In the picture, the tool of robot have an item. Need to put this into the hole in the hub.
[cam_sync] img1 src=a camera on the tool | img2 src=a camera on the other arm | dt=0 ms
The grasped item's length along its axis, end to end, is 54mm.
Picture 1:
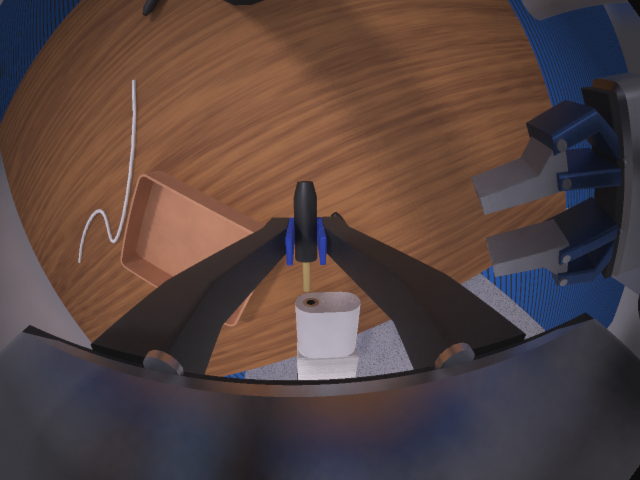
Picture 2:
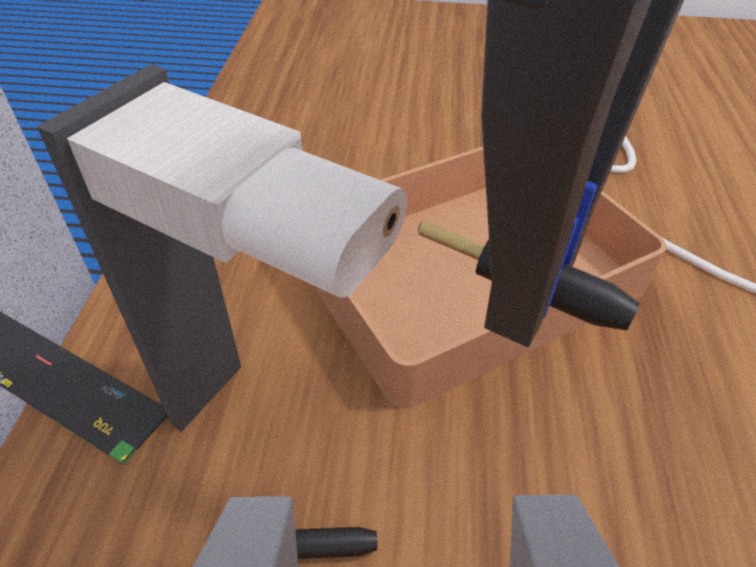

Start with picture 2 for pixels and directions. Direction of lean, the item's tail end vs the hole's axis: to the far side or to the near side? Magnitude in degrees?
far side, 1 deg

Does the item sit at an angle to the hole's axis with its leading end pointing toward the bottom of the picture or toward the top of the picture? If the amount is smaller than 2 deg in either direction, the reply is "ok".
ok

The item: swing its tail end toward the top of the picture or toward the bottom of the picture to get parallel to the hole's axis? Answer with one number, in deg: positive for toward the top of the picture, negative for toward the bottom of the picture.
1

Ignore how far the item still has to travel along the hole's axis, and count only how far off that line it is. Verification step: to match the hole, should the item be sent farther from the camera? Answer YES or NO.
NO

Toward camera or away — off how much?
1.4 mm away from the camera.
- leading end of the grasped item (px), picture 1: [306, 290]
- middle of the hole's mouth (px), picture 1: [310, 302]
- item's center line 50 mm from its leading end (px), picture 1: [305, 191]
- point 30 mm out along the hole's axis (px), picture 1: [310, 249]
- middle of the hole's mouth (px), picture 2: [391, 221]
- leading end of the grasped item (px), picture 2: [420, 227]
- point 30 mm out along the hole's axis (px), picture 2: [500, 265]
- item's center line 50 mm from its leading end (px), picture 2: [614, 309]
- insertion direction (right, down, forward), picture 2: [-0.86, -0.38, 0.34]
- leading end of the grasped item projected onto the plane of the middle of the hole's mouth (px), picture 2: [395, 217]
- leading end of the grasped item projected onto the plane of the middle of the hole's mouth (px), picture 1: [307, 302]

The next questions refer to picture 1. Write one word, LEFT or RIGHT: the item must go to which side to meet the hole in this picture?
RIGHT

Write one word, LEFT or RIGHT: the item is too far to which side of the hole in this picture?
LEFT
